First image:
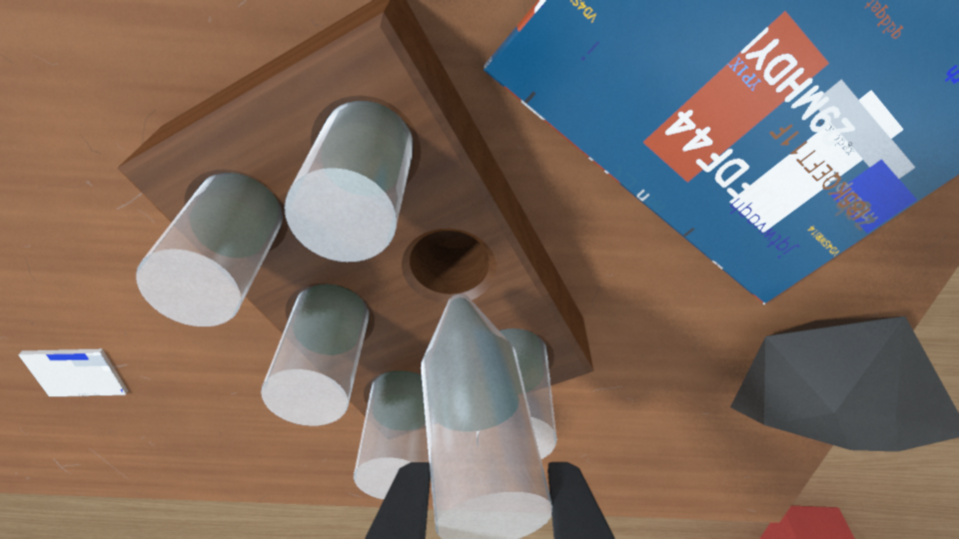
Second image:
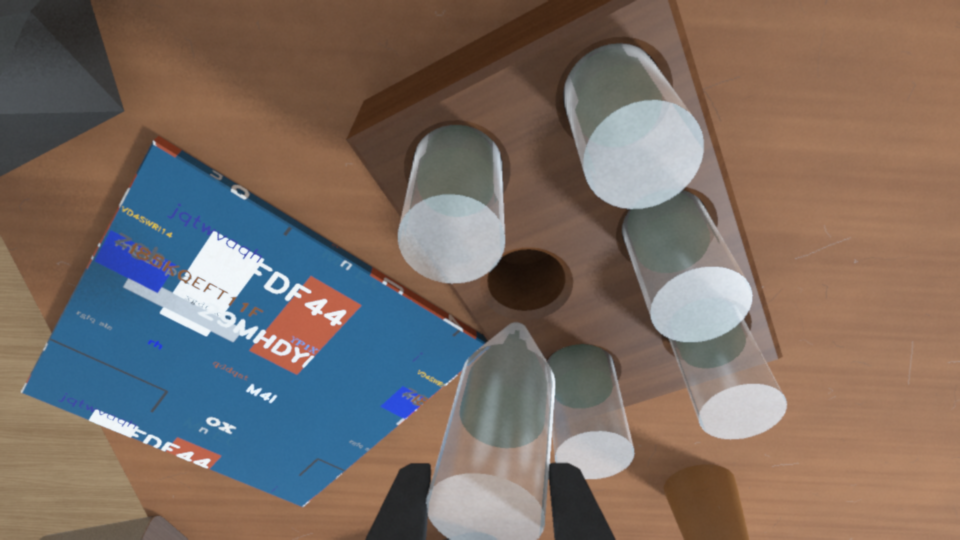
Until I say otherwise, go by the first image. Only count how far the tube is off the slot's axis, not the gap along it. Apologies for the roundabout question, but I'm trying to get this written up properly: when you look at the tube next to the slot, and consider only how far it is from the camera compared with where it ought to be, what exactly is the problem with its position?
It's too close to the camera

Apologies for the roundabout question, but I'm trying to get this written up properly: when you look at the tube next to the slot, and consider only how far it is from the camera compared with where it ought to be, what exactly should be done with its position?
Move it farther from the camera

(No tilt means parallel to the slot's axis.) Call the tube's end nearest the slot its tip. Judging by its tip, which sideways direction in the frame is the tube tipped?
Left

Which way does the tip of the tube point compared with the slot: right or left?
Left

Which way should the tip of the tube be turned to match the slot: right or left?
Right

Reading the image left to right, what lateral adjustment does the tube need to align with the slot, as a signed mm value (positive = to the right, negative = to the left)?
-3 mm

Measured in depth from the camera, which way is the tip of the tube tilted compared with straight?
Toward the camera

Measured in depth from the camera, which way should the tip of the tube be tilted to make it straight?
Away from the camera

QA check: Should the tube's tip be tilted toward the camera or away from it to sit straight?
The tip should be tilted 5.2° away from the camera.
